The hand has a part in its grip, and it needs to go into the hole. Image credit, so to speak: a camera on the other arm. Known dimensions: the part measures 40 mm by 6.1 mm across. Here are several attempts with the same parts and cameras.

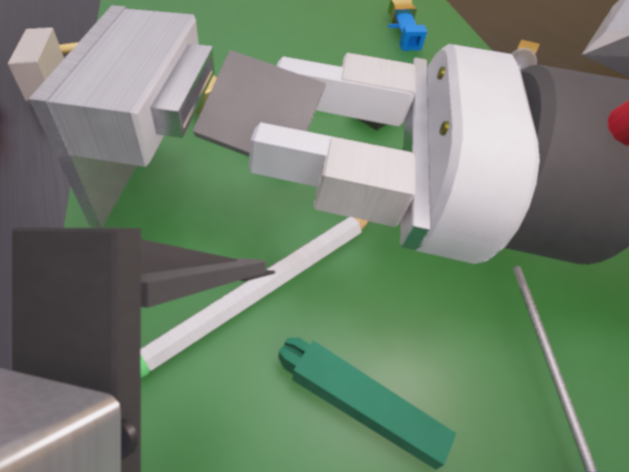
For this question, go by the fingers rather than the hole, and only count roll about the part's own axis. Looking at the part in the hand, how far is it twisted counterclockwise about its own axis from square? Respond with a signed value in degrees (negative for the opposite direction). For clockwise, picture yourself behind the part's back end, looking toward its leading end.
28

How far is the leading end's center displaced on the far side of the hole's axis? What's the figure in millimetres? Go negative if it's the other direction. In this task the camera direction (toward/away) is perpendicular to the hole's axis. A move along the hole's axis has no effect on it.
3.4

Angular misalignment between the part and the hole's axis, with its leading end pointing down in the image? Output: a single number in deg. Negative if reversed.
-12

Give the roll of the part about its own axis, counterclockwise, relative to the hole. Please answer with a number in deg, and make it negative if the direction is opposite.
27
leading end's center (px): (212, 93)

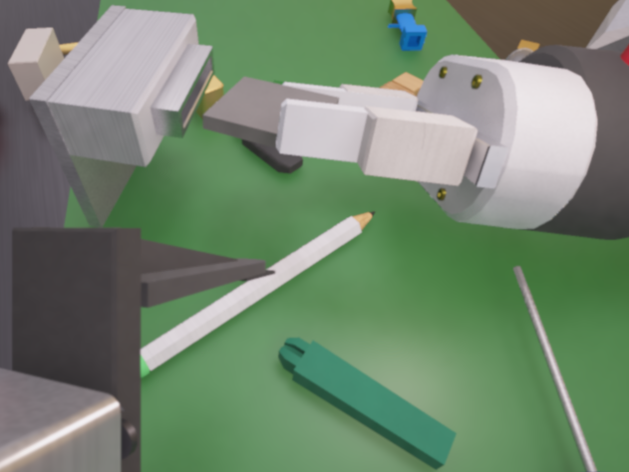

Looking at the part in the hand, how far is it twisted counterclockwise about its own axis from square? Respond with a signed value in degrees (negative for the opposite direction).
19

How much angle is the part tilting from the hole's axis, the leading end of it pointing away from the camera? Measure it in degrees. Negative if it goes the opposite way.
8

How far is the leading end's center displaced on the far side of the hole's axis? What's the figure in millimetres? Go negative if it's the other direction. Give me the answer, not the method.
0.4

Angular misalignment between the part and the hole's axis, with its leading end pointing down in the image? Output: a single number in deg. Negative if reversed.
-6

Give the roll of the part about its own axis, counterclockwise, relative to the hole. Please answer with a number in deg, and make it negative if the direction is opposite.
-10
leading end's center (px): (224, 100)

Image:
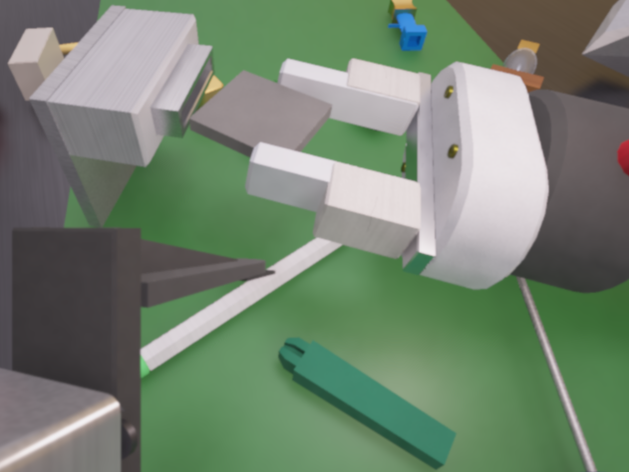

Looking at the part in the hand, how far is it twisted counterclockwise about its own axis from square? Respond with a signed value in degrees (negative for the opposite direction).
0

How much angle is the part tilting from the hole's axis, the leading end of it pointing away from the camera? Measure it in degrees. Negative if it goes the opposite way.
14

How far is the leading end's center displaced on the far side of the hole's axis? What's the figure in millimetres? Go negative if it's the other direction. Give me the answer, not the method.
1.9

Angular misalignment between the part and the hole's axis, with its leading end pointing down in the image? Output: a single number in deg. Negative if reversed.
-14

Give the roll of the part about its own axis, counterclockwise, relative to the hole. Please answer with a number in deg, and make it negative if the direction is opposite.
0
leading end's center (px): (217, 98)

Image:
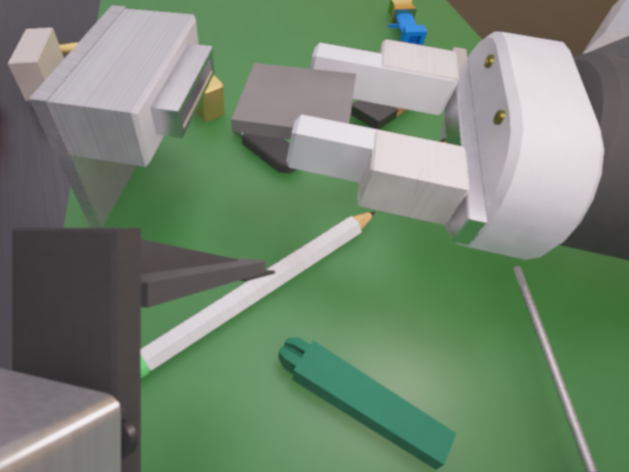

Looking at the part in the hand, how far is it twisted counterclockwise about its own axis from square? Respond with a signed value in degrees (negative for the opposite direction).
0

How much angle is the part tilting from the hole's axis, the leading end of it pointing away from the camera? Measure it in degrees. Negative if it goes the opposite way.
0

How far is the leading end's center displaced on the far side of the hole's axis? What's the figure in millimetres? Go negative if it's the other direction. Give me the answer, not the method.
0.0

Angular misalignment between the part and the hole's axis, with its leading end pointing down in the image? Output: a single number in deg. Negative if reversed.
0

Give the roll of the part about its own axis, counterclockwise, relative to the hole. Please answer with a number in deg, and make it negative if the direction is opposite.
0
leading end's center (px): (243, 95)

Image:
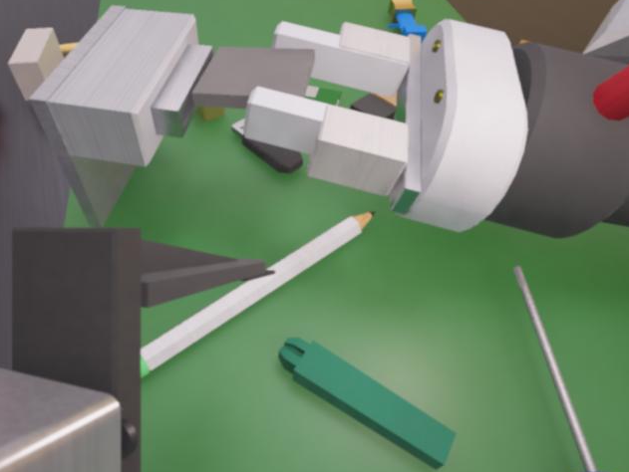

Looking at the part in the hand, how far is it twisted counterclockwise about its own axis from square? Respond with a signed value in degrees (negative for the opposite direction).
-3

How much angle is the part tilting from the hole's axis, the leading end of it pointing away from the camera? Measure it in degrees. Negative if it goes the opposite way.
2

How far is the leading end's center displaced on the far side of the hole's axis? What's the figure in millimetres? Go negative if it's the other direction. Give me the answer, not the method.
7.6

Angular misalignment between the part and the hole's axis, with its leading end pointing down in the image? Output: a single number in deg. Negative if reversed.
4

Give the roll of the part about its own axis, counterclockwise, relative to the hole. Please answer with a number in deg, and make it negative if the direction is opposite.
-3
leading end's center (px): (207, 74)

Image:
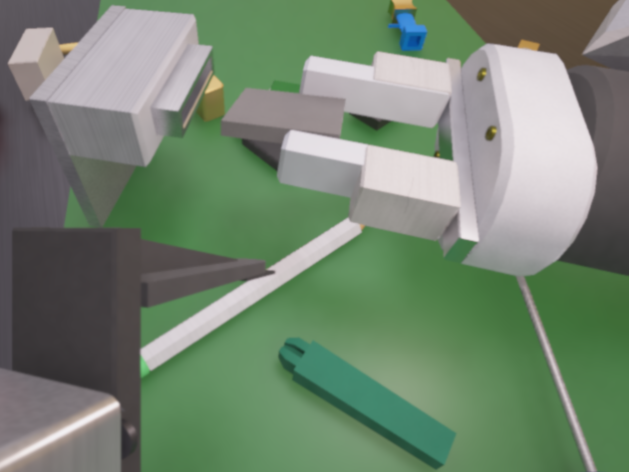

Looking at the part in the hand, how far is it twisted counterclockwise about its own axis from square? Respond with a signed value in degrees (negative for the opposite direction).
-17

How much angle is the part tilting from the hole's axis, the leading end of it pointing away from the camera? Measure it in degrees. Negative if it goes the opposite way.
0

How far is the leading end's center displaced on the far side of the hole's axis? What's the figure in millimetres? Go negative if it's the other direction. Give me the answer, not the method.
-4.0

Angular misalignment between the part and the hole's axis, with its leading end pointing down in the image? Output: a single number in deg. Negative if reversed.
1

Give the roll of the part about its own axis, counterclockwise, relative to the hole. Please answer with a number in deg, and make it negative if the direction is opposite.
-17
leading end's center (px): (234, 109)

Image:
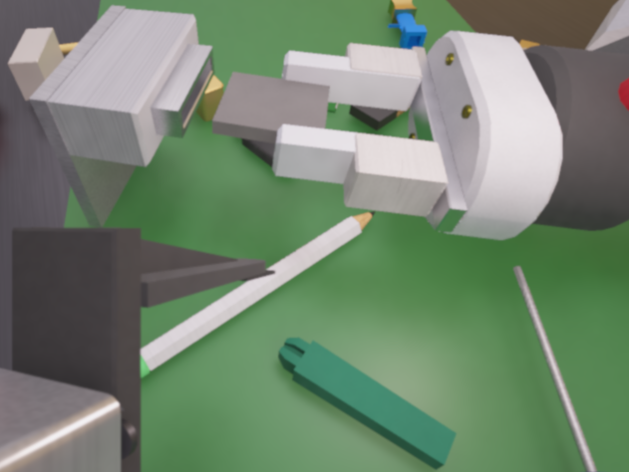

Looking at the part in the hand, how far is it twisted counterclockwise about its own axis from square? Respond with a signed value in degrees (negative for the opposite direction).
-5

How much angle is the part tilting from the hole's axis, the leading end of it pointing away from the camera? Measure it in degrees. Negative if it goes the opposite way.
-4

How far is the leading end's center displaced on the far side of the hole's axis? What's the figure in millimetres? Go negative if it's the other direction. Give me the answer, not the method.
2.5

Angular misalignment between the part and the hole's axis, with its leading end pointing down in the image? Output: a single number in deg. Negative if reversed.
-2

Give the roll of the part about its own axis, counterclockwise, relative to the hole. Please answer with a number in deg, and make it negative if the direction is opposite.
-5
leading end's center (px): (223, 100)

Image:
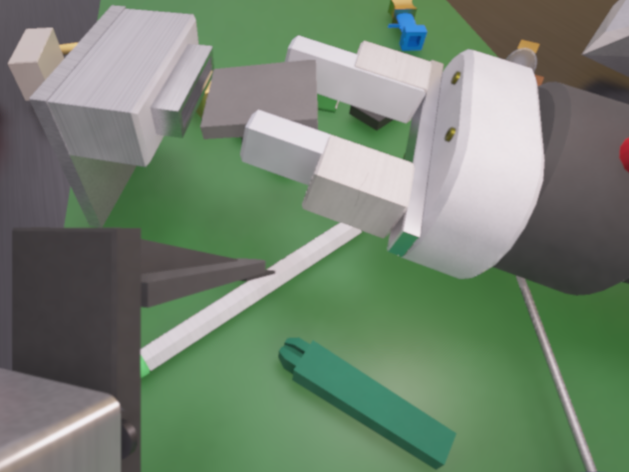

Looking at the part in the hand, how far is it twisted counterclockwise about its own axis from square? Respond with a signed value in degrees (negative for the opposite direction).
2

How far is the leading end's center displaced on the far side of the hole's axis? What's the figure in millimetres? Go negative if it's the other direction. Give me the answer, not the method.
-5.3

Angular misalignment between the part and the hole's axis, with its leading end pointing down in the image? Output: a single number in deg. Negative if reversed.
11

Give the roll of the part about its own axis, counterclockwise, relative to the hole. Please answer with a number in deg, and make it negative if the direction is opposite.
0
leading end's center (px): (208, 102)
